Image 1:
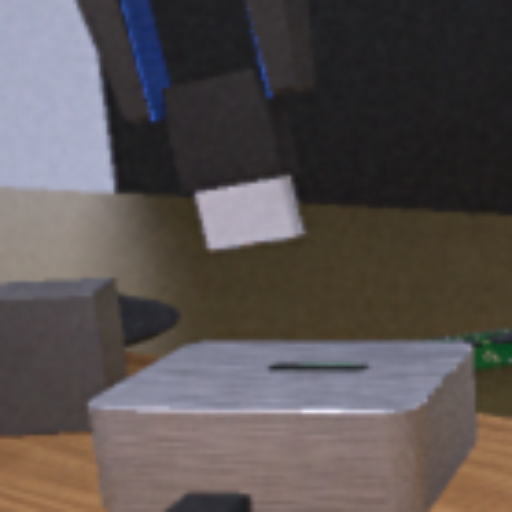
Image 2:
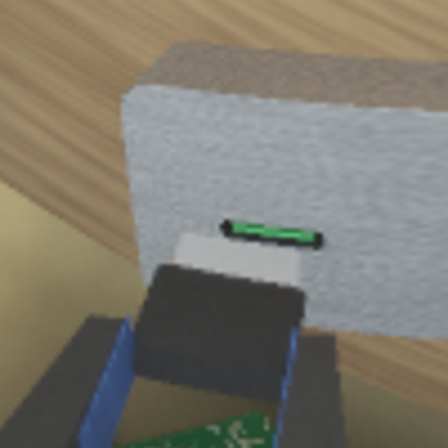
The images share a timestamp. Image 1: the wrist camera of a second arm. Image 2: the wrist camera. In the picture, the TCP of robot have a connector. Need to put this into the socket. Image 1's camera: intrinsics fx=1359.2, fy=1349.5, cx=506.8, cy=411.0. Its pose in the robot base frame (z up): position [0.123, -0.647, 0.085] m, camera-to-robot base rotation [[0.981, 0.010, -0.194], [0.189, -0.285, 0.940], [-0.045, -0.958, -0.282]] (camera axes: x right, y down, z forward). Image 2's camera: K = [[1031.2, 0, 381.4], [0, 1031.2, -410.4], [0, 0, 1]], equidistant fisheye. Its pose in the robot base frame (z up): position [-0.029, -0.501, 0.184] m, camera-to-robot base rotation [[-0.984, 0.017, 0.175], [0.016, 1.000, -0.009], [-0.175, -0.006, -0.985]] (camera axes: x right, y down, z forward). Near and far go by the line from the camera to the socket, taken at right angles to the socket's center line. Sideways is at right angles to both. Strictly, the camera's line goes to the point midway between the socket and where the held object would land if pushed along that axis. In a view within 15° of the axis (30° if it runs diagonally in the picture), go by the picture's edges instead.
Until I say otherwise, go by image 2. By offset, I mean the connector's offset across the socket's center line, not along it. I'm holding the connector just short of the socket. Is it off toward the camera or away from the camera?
It's off toward the camera.
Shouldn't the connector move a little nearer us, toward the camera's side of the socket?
No
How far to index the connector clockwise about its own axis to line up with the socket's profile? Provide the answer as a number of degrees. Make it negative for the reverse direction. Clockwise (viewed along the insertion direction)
-9.6
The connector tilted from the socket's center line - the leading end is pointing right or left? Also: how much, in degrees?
8.0 degrees left
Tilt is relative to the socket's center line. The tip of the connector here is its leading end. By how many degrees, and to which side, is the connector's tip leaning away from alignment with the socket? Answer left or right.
8.0 degrees, left
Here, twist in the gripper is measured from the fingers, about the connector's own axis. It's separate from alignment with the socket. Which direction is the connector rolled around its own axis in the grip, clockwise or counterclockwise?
clockwise
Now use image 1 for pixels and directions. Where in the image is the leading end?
[256, 242]
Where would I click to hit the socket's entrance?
[318, 367]
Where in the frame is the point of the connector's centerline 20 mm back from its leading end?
[231, 142]
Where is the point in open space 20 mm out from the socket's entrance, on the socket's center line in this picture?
[310, 277]
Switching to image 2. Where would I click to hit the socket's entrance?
[272, 235]
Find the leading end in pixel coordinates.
[240, 251]
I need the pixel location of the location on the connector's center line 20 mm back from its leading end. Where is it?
[221, 323]
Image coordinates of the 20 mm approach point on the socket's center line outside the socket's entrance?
[243, 291]
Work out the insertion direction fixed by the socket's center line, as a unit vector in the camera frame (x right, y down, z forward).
[0.17, 0.01, 0.98]
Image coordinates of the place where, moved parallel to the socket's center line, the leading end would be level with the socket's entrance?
[287, 163]
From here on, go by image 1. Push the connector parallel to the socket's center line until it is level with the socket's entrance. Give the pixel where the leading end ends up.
[270, 390]
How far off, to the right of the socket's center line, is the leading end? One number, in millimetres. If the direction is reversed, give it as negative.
-10.3
